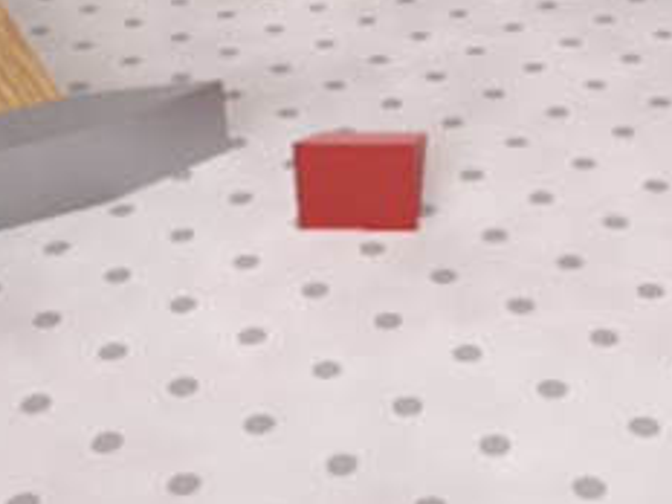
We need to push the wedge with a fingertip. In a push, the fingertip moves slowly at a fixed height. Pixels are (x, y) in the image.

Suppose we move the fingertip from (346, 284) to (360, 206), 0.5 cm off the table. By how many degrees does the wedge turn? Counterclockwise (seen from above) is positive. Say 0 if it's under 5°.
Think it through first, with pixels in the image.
In the image, it goes mostly up.
The center of mass is at (362, 167). Projected to the push's height, it's at (363, 182).
The push's line passes through the center of mass.
Pushing up, through the center of mass, slides it with almost no turn.
Answer: 0
